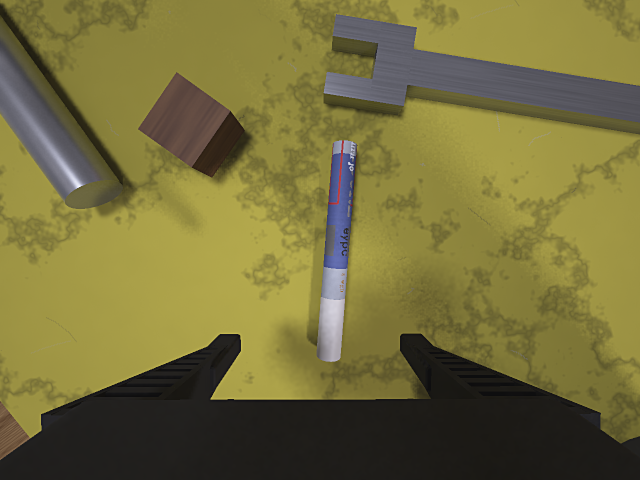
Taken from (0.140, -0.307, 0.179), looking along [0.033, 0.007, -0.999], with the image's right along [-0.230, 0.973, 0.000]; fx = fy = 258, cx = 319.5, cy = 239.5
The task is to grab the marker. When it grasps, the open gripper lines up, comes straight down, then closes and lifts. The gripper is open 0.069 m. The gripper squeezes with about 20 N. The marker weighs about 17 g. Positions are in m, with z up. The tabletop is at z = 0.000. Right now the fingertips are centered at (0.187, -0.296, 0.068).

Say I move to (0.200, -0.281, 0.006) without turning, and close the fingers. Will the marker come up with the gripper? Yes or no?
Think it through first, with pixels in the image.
Open fingertips: (286, 326) and (388, 326)
Their height above the table: 0.006 m
Way in: clear.
The fingers overlap it by 0.010 m from their tips.
Width at the pads: 0.015 m
Once gripped, the pads press on it head-on.
Weight: about 17 g
Center of mass: (336, 252), 0.051 m horizontally from the middle of where it's gripped
The pads can hold that.
Answer: Yes

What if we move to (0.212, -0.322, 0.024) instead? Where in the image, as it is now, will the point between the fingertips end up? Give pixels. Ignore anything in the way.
(269, 341)

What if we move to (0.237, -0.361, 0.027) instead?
(195, 369)

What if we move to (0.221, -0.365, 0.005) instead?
(210, 327)
